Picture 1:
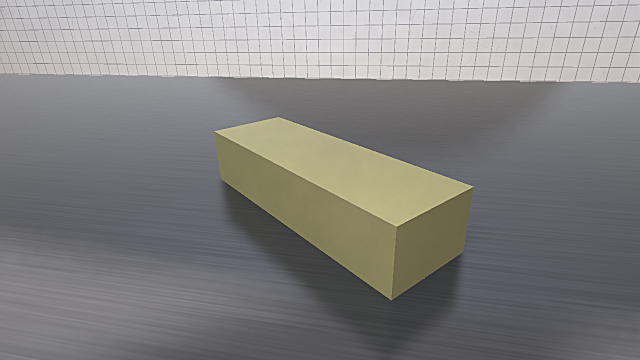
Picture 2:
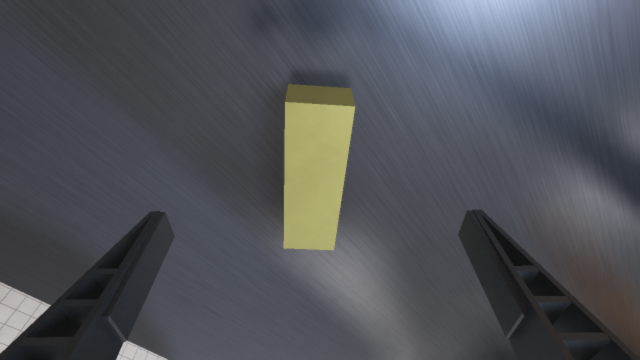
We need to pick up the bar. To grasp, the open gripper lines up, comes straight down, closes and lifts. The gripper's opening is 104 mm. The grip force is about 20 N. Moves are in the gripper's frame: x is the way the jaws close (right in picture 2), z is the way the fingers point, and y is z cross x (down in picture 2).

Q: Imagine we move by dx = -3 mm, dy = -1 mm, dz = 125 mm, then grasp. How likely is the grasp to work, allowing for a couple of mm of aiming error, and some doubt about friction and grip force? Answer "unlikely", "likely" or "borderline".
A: borderline

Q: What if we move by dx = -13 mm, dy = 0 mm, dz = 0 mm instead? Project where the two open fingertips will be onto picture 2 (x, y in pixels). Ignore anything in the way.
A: [134, 224] and [426, 222]

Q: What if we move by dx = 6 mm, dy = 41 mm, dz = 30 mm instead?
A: [226, 240] and [431, 238]

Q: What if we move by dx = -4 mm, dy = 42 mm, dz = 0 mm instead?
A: [188, 293] and [427, 291]

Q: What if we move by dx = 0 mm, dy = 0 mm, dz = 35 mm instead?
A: [199, 166] and [433, 166]

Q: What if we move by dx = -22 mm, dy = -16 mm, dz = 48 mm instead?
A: [149, 121] and [384, 120]

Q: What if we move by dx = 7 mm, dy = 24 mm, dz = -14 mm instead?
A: [193, 297] and [475, 295]

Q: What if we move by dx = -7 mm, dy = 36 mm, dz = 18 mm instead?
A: [191, 251] and [413, 250]
